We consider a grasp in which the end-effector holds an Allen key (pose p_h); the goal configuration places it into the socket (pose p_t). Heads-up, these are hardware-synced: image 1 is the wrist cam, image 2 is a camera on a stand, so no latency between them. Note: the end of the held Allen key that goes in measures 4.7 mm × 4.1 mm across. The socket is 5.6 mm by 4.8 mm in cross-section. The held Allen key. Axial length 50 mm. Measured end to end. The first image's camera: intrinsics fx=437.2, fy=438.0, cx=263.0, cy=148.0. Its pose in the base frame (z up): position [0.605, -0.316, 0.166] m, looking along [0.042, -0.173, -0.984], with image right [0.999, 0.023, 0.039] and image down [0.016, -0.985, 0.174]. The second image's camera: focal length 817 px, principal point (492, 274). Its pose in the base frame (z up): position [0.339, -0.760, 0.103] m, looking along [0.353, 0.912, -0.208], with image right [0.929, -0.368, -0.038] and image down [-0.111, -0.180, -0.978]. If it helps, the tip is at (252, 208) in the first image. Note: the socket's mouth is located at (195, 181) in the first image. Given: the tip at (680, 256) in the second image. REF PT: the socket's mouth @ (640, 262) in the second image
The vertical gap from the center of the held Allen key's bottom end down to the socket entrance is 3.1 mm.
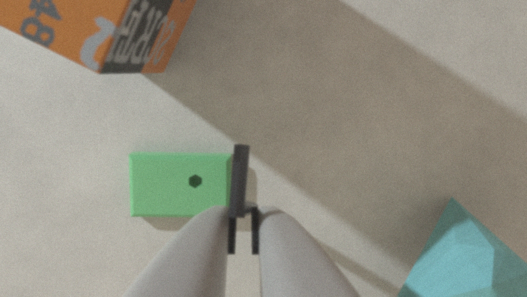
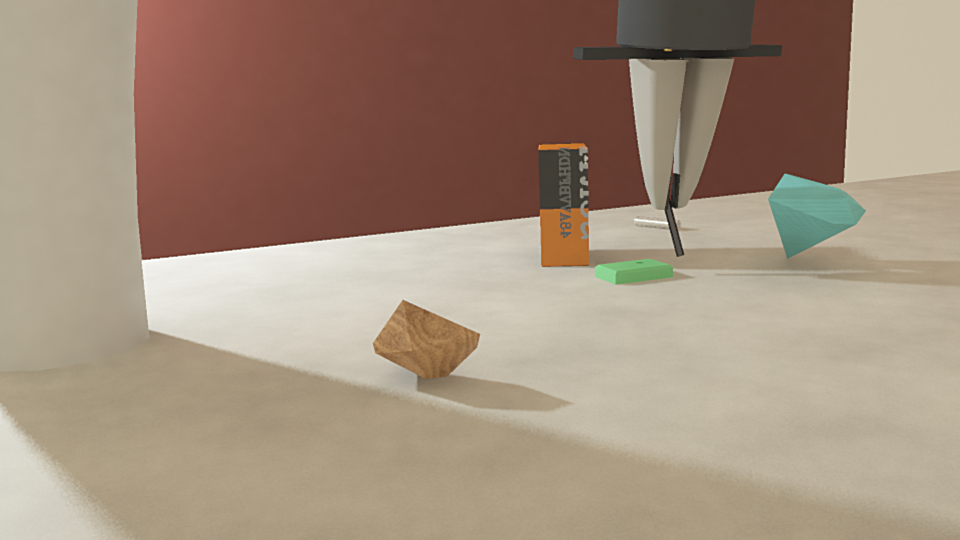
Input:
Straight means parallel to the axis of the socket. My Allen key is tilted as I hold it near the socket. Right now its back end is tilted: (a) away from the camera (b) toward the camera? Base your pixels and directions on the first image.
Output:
b
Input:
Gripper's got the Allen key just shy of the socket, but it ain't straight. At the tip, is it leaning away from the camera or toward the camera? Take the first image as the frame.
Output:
Away
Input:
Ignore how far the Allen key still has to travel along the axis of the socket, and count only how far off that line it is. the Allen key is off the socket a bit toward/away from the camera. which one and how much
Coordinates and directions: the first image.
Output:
away, 5.5 mm
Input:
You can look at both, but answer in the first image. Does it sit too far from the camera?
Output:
Yes.
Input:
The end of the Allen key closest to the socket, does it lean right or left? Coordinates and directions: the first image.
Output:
It leans right.
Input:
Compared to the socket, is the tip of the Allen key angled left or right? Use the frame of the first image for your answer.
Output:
Right.
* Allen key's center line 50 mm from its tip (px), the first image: (236, 208)
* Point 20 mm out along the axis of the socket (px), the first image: (188, 196)
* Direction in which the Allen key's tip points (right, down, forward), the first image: [0.06, 0.13, 0.99]
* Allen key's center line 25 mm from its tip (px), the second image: (669, 214)
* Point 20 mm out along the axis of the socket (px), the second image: (640, 228)
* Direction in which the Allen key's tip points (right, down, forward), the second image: [0.25, 0.97, -0.04]
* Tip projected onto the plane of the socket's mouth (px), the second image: (680, 261)
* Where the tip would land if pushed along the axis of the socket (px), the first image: (252, 205)
